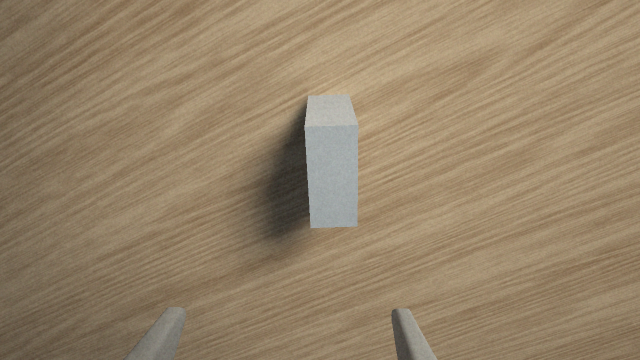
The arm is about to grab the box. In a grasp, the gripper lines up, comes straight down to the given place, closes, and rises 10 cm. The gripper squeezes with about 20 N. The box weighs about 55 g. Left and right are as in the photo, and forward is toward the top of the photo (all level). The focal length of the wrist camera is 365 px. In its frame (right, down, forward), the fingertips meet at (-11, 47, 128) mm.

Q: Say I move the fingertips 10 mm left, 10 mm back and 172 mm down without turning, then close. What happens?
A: A finger hits the box on the way in.
